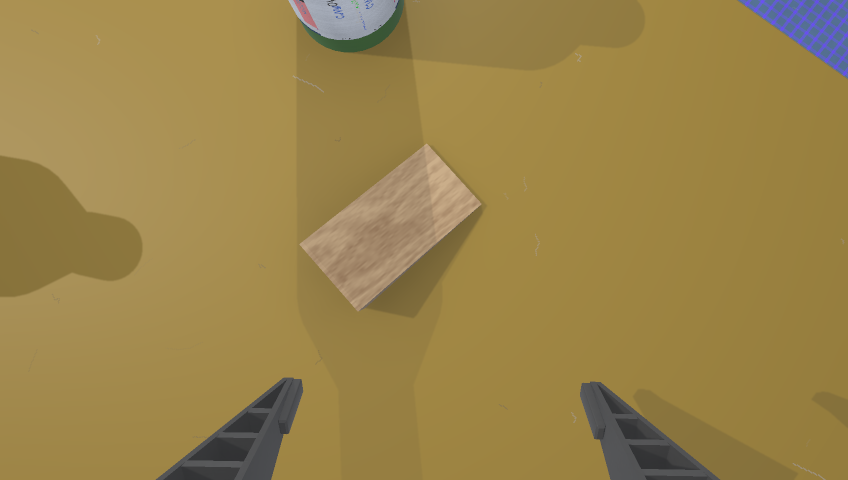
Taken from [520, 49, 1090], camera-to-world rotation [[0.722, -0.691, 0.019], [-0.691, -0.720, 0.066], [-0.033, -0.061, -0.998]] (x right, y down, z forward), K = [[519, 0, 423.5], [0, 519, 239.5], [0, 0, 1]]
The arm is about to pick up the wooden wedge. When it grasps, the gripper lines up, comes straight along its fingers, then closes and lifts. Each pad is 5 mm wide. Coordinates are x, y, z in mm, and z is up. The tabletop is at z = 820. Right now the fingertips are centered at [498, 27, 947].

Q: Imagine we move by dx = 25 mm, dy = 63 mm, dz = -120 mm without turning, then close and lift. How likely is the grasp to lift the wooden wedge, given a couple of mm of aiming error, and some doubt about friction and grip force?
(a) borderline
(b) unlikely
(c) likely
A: b

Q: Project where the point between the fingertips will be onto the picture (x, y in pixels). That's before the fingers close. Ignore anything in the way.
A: [389, 209]
